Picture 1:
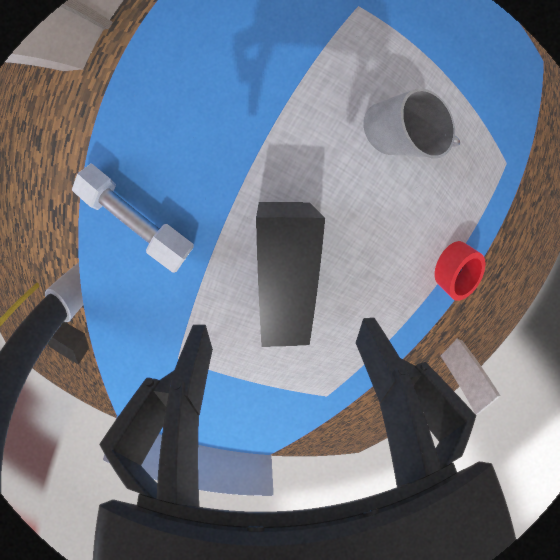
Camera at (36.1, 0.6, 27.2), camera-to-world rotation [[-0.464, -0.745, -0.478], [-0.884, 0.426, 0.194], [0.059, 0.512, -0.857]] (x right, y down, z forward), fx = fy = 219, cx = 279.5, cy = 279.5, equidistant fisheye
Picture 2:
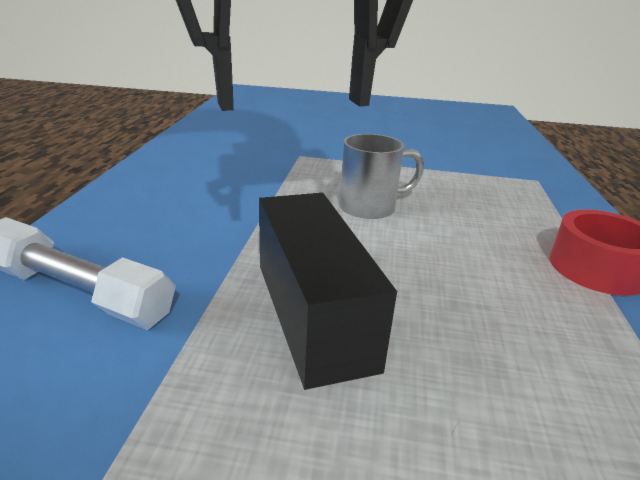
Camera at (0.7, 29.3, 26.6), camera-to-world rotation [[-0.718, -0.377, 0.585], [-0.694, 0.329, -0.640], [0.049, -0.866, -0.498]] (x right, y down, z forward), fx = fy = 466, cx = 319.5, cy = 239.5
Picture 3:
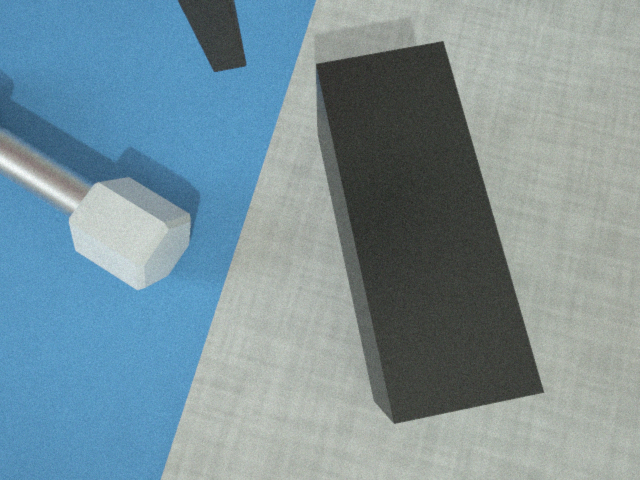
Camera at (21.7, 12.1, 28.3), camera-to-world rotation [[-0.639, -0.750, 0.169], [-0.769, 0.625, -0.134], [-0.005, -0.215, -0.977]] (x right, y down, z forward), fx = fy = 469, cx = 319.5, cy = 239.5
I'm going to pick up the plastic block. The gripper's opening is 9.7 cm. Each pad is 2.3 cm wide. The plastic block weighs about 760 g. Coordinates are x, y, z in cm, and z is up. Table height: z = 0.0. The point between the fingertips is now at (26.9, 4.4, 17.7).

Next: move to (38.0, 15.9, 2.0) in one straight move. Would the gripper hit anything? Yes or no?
Yes

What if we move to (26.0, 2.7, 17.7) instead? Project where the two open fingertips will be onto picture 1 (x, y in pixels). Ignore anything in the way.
(239, 338) and (383, 329)

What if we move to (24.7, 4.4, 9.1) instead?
(240, 289) and (335, 286)

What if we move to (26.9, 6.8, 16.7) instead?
(187, 338) and (323, 335)

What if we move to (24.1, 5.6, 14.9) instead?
(225, 339) and (342, 334)
